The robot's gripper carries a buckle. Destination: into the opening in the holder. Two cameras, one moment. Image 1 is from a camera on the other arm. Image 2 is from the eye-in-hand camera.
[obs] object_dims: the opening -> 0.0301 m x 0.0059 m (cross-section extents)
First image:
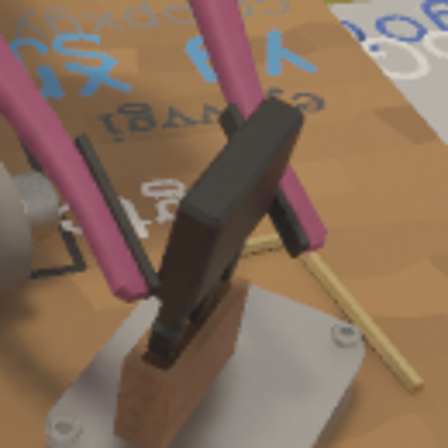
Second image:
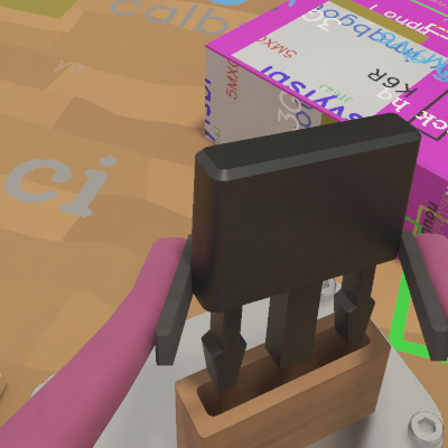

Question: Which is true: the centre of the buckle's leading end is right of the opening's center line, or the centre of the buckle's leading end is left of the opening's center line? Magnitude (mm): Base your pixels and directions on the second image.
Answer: 0.0 mm
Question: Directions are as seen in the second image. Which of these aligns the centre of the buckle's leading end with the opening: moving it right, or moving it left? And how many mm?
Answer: 0.0 mm
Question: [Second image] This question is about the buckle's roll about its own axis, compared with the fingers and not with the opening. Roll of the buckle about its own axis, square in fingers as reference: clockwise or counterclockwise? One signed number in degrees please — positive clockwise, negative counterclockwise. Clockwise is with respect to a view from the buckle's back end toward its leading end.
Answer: -29
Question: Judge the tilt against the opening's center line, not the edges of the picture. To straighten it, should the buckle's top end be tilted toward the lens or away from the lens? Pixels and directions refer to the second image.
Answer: Toward the lens, 11 degrees.
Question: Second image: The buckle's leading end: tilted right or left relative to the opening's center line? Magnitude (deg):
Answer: 0°
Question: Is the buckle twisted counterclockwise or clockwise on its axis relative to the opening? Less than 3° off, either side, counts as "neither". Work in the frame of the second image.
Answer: neither
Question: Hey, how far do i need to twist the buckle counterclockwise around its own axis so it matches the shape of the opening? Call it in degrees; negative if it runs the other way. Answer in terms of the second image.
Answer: 1
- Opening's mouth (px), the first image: [188, 319]
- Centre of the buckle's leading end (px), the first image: [191, 309]
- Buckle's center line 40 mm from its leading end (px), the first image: [246, 154]
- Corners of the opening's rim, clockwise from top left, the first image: [208, 271], [235, 282], [167, 372], [138, 359]
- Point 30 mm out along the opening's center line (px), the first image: [212, 189]
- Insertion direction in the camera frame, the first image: [-0.04, 0.69, 0.72]
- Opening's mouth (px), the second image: [286, 364]
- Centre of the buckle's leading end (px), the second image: [287, 354]
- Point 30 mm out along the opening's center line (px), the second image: [301, 238]
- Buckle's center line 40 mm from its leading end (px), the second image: [315, 139]
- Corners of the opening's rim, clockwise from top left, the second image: [193, 388], [353, 317], [372, 342], [210, 418]
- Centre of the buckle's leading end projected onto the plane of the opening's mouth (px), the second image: [286, 364]
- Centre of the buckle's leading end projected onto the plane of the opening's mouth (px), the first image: [189, 320]
